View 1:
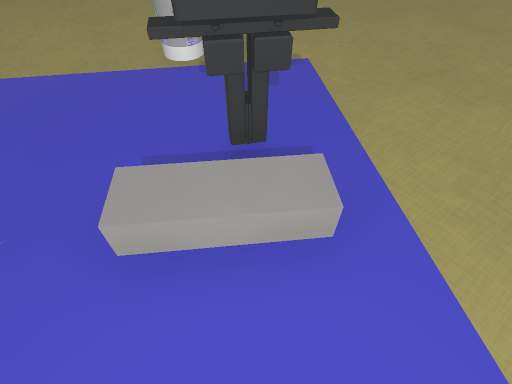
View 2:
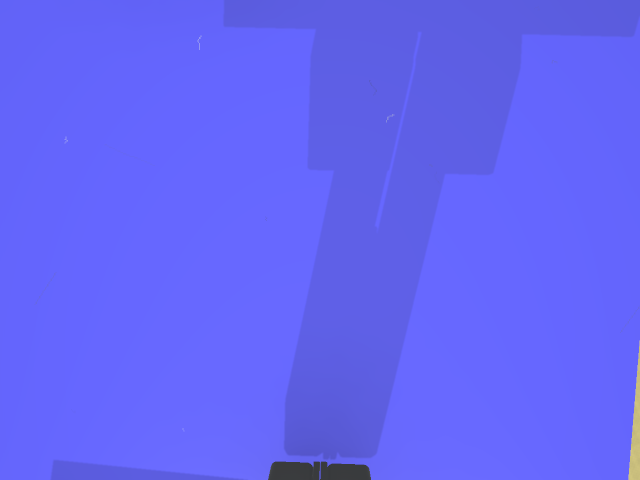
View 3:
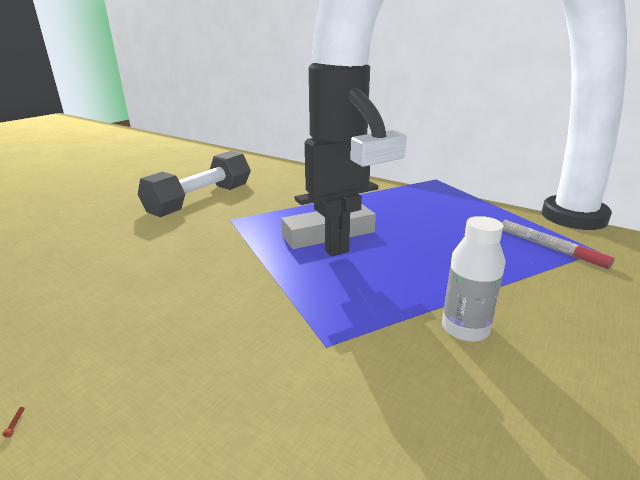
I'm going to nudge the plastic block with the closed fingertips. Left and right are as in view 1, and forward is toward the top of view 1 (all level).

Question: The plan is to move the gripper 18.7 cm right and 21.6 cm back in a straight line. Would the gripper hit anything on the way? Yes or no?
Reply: Yes
